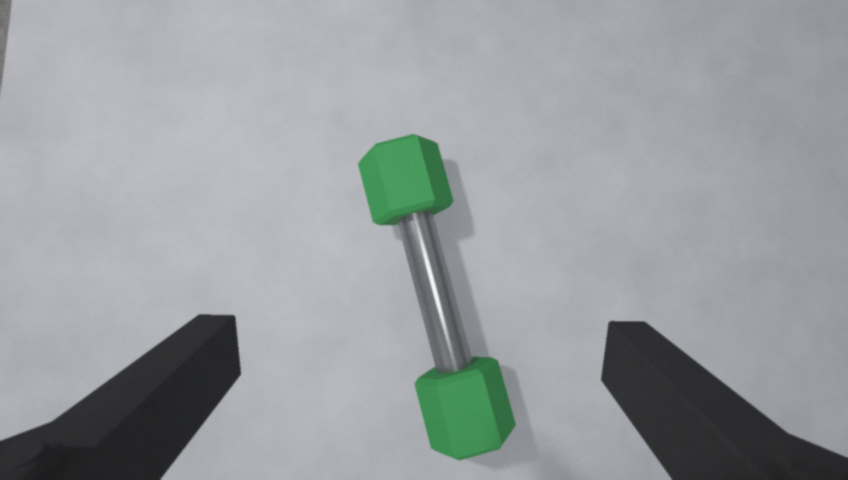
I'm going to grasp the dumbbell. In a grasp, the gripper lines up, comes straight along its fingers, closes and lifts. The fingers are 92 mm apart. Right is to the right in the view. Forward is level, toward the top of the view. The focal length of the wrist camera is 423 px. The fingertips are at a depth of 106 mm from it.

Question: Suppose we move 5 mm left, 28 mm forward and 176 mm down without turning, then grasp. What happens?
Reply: It swings in the fingers, since they grip too far from its center of mass.

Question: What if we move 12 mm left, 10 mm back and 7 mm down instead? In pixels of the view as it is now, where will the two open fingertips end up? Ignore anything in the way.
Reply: [203, 382] and [551, 387]

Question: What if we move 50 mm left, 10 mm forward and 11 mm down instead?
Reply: [79, 304] and [407, 310]

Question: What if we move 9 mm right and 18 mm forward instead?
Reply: [277, 275] and [636, 281]

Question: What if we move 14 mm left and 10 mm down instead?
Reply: [202, 340] and [536, 345]

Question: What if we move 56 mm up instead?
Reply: [38, 413] and [801, 425]

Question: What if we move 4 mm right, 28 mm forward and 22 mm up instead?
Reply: [220, 225] and [664, 232]

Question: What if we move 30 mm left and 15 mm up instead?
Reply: [69, 355] and [493, 362]
